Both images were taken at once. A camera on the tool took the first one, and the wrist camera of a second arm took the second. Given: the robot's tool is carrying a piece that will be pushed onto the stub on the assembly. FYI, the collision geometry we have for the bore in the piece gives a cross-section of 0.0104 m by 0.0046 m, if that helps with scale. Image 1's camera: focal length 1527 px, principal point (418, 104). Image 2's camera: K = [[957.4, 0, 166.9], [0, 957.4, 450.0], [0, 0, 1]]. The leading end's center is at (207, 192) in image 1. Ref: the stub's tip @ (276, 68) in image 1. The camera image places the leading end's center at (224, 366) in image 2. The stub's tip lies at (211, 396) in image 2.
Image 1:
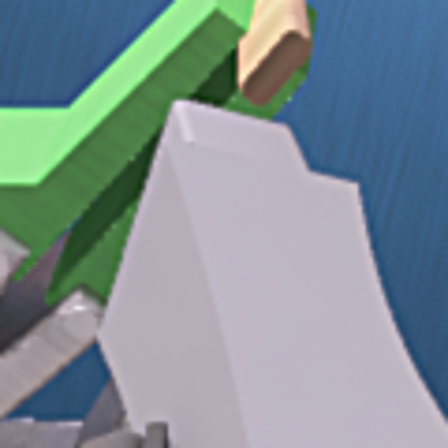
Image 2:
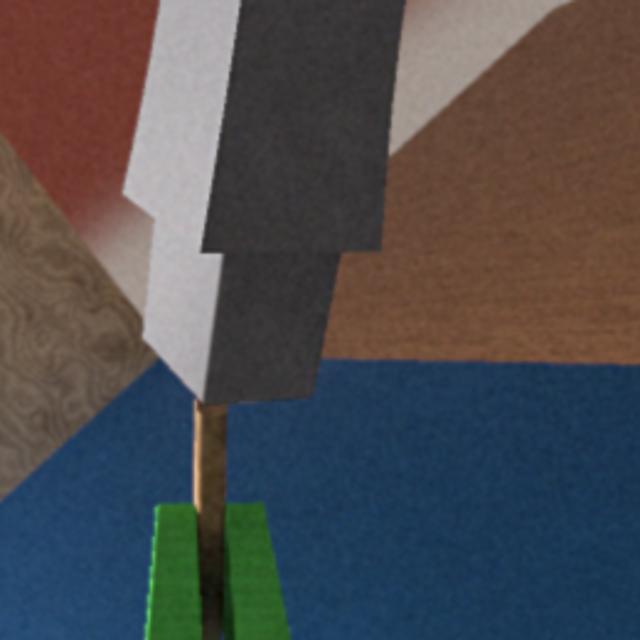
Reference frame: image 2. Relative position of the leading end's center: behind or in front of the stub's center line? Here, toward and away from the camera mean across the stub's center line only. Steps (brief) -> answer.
Image 2: leading end at (224, 366), stub at (211, 396)
Image 1: leading end at (207, 192), stub at (276, 68)
Let g be the gap along the axis, d the offset away from image 2's camera, and s the offset to the right in image 2
s ≈ 1.5 mm
In image 2 it looks 3.2 mm out along the axis: 0.88 g + 0.47 d = 3.2
In image 1 it looks 12.4 mm out along the axis: 0.31 g - 0.64 d + 0.7 s = 12.4
Solving: g = 10.4 mm, d = -12.7 mm
So: in front
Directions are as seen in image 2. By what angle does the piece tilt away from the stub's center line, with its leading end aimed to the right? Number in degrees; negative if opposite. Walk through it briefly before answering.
Leading end at (224, 366)
30 mm back along its center line: (266, 76)
If it were straight, that would be at (229, 78)
The difference has a component of 37.1 px to the right
At about 10.62 px/mm, that's 37.1 / 10.62 = 3.5 mm
Its rear end leans asin(3.5 / 30) = 7° that way, so its leading end points to the left
So: -7
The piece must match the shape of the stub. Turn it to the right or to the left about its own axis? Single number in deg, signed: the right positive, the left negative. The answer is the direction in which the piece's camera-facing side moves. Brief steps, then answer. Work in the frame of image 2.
Across its leading end, its midline runs from (169, 369) to (276, 363)
Matched to the stub, that would run from (165, 361) to (282, 372)
So it's rolled about 21° to the right
So: -21
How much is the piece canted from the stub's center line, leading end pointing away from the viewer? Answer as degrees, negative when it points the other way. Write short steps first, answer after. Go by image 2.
If it were straight, the piece would be seen about 64° from end-on
It's seen about 68° from end-on
Its rear end leans 68 - 64 = 4° away from the viewer, so its leading end points toward the viewer
So: -4
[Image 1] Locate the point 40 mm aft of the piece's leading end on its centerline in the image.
(266, 390)
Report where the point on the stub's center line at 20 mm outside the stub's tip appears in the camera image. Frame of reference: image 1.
(281, 131)
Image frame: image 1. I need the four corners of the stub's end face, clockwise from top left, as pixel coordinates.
(290, 25), (317, 46), (261, 110), (234, 90)
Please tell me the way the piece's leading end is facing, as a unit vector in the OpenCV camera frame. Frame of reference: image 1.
[-0.25, -0.35, 0.90]
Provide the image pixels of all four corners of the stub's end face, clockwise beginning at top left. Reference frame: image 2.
(194, 379), (224, 378), (228, 414), (197, 414)
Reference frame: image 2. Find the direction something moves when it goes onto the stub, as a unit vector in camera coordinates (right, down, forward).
[0.01, 0.85, 0.52]
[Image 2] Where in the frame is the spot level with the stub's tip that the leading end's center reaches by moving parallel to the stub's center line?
(222, 448)
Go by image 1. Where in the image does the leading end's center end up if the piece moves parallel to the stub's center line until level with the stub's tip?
(208, 156)
